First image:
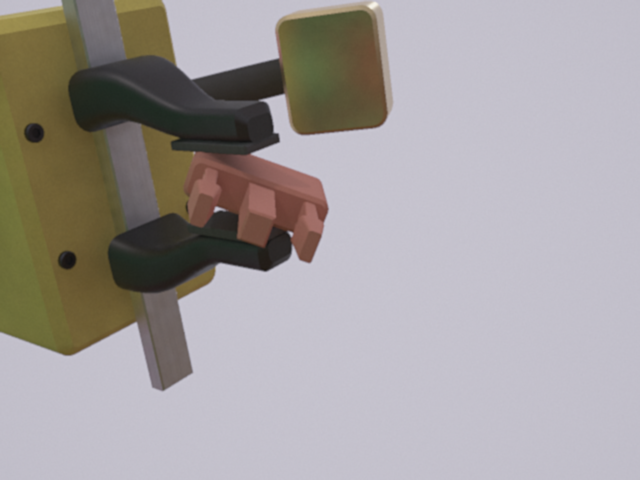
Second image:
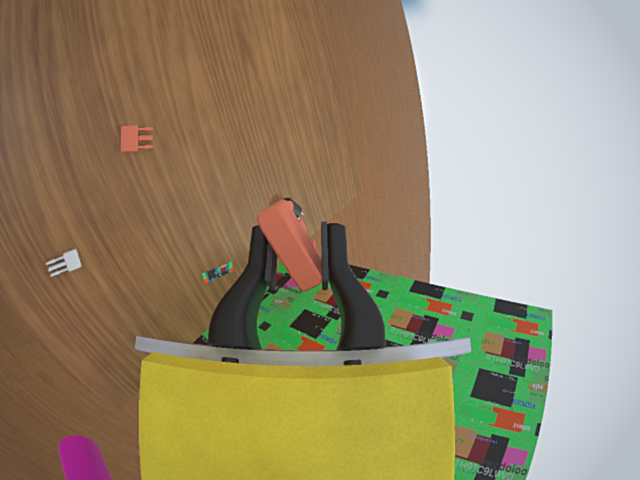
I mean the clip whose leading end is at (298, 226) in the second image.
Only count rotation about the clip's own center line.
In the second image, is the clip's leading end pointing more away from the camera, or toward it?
Away
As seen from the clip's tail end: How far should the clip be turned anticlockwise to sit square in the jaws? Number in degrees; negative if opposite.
-29
